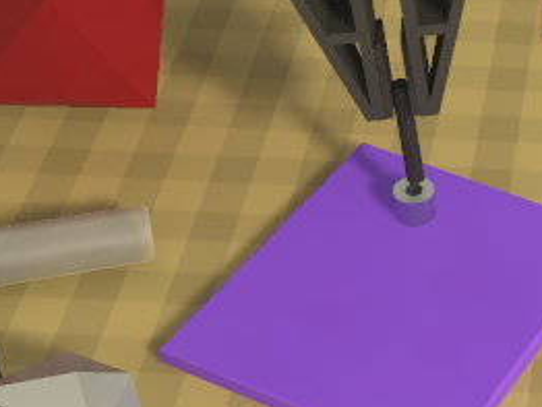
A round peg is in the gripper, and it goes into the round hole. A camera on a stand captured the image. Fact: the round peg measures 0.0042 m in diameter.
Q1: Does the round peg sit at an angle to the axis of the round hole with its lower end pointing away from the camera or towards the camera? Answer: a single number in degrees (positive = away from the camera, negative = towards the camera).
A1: -1
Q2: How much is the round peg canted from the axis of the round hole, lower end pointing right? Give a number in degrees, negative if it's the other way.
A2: 4
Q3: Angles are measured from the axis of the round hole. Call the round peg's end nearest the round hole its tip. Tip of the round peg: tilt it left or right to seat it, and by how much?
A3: Left by 4°
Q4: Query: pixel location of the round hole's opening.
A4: (413, 189)
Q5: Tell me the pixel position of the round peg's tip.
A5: (415, 178)
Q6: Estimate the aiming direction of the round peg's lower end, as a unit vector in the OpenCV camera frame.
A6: [0.05, 0.78, 0.62]
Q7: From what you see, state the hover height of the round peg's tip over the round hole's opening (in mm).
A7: 4 mm
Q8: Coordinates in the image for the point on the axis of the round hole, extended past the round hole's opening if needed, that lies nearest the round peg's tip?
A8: (412, 176)
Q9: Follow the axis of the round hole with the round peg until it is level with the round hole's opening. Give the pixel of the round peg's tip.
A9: (416, 191)
